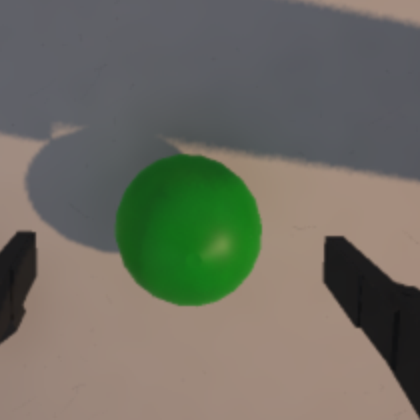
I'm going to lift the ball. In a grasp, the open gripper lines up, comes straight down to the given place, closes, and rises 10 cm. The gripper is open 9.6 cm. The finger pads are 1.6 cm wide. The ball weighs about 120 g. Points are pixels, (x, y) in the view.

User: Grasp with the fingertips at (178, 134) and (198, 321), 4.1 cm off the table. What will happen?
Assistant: It's held firmly, and lifts cleanly.
